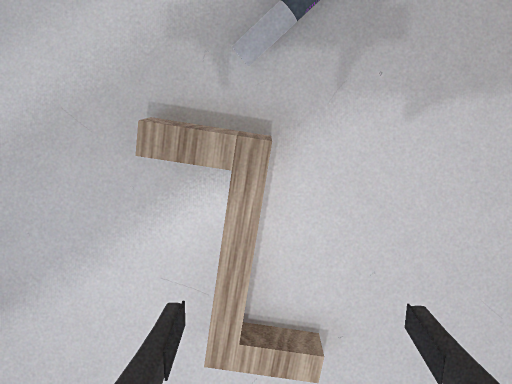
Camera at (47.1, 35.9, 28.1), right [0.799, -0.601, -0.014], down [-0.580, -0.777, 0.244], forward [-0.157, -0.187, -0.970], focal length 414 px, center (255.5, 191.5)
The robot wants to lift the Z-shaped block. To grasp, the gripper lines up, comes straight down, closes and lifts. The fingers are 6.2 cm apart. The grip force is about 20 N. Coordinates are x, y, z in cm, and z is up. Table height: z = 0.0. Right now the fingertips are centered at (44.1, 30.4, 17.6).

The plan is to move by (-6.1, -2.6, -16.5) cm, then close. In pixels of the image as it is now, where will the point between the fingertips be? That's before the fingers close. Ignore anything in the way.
(228, 262)

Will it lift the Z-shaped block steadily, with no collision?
Yes

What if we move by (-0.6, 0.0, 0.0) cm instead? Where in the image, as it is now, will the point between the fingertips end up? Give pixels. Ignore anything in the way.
(277, 325)

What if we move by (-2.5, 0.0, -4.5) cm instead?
(233, 288)

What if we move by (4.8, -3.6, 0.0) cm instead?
(509, 314)

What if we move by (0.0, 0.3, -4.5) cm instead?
(281, 246)

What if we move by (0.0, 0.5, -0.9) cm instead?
(283, 285)

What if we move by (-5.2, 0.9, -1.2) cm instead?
(146, 358)

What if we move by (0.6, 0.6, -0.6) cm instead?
(299, 275)

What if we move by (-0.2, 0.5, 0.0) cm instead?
(278, 304)
